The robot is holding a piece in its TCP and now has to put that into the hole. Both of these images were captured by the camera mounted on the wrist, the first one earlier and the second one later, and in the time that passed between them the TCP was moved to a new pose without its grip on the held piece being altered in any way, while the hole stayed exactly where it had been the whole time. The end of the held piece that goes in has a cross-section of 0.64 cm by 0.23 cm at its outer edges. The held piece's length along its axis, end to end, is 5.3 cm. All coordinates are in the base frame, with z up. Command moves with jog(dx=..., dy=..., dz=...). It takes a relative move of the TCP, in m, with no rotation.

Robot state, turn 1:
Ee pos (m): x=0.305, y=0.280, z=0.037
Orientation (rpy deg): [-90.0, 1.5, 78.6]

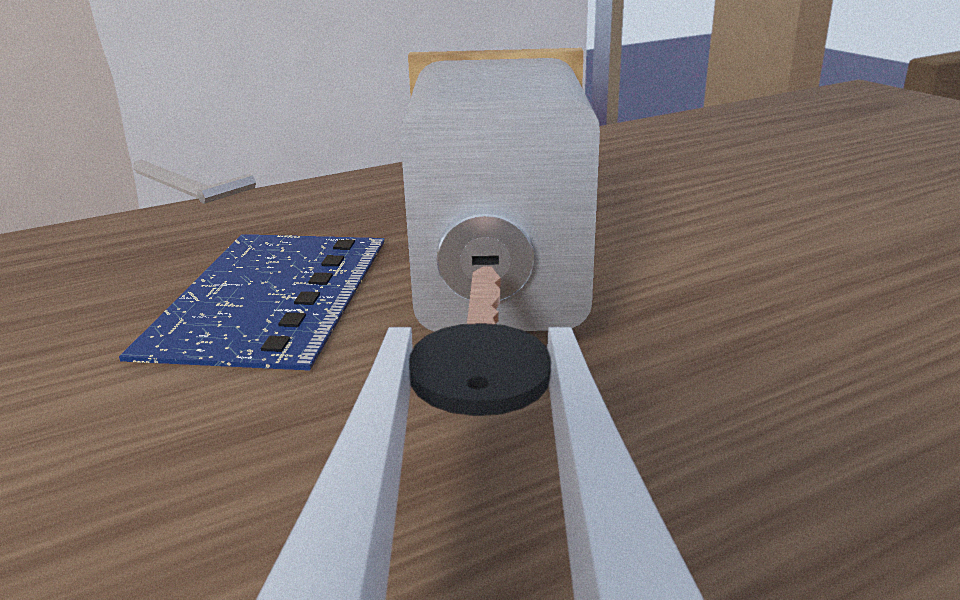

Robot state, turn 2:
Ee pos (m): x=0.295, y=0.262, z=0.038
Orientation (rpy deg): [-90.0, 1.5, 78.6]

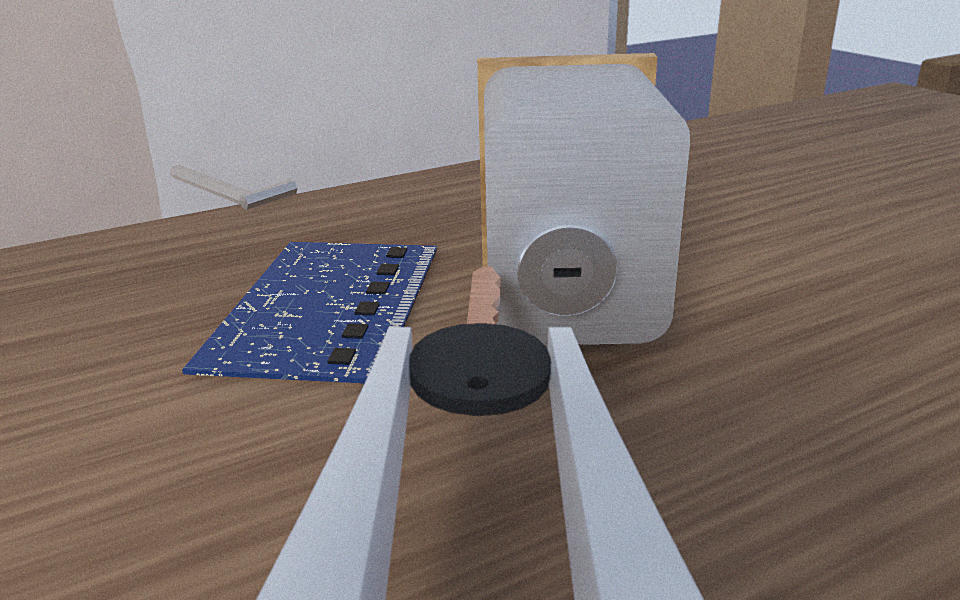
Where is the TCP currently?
x=0.295, y=0.262, z=0.038
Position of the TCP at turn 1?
x=0.305, y=0.280, z=0.037
